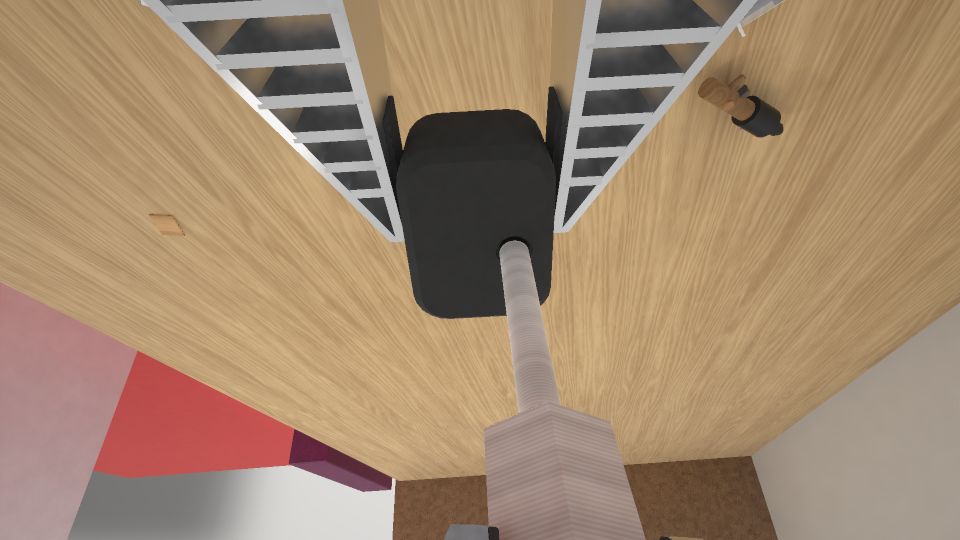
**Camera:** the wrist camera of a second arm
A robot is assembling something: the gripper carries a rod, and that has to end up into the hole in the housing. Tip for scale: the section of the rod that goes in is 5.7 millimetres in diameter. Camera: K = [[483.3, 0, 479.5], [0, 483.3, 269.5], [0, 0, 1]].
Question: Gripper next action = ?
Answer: It's lined up and straight, so slide it straight in.
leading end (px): (514, 253)
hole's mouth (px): (514, 251)
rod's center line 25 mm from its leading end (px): (529, 345)
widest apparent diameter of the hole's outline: 32 px
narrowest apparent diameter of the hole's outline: 26 px
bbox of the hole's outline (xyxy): [498, 237, 529, 264]
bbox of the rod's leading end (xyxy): [499, 240, 528, 264]
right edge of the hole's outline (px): (529, 248)
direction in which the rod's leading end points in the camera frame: [-0.03, -0.59, 0.81]
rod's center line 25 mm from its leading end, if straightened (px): (528, 345)
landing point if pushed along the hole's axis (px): (513, 251)
